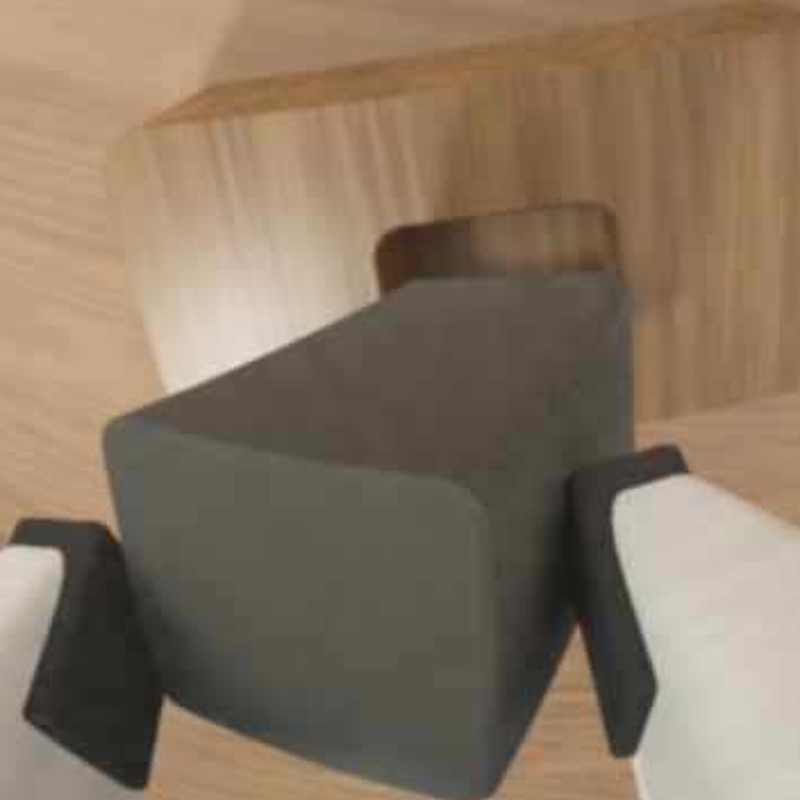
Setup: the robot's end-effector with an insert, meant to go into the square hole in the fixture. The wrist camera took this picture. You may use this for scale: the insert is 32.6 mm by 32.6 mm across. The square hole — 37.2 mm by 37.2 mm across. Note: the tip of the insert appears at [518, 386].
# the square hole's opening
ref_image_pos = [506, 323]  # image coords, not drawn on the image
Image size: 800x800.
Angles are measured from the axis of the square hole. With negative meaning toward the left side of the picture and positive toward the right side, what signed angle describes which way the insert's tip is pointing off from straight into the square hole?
+17.0°

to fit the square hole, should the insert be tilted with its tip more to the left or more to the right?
left

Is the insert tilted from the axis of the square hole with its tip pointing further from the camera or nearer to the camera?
Further

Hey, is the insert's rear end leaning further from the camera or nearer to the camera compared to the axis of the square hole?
Nearer

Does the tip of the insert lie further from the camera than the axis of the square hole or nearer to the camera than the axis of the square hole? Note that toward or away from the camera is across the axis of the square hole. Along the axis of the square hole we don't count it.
Further

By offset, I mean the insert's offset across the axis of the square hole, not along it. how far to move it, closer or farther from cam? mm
closer, 1.1 mm
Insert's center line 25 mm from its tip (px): [450, 464]
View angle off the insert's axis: 27.0 degrees
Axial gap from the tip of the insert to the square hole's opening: 15.9 mm
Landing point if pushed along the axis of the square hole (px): [517, 328]
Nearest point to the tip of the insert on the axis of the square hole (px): [505, 380]
